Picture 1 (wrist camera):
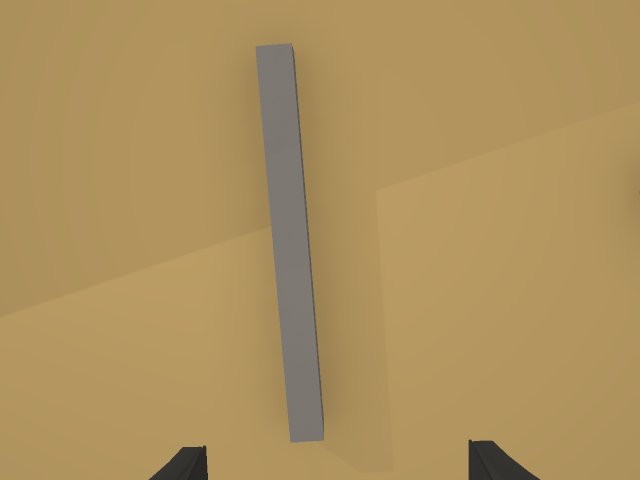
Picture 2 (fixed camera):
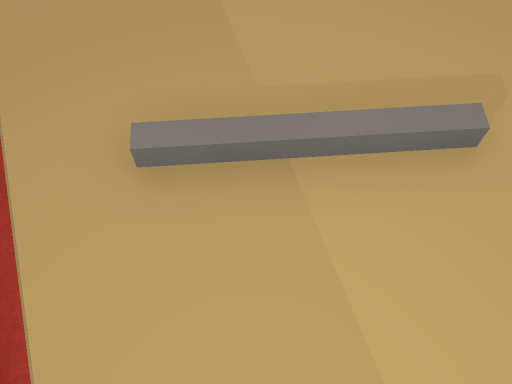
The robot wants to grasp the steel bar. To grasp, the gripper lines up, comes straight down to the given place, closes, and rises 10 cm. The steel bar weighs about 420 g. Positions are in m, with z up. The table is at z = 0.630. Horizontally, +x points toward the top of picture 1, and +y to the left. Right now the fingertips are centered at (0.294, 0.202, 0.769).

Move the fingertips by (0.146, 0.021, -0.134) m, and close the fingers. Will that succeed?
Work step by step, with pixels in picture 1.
Open fingertips: (219, 15) and (359, 10)
Their height above the table: 0.005 m
Way in: clear.
Between the pads: nothing. They close 0.011 m to the side of it.
Answer: No.

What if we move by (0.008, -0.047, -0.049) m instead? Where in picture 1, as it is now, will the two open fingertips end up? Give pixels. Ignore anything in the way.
(379, 366) and (574, 361)

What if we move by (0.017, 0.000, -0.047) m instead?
(237, 344) and (434, 339)

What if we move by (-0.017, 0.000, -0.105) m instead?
(260, 377) and (407, 373)

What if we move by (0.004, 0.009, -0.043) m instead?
(209, 385) and (408, 380)
